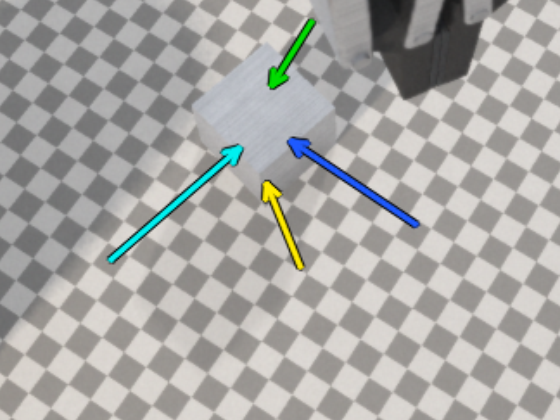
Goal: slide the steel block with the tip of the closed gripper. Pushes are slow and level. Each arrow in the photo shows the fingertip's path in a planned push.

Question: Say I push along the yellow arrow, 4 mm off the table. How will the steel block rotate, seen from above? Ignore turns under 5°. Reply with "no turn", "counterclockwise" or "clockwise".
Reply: clockwise
